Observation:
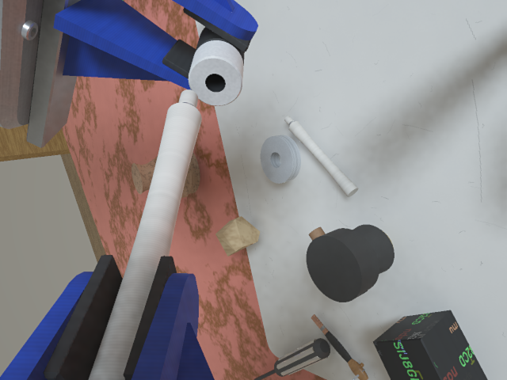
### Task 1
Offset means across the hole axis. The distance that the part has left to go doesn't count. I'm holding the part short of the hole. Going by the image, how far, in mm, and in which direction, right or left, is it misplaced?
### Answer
5.7 mm, left
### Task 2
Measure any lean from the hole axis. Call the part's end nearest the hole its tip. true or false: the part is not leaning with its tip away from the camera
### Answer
true
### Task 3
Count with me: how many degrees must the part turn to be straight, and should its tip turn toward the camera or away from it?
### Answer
4 degrees, away from the camera.
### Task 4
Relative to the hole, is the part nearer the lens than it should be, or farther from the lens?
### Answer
Farther
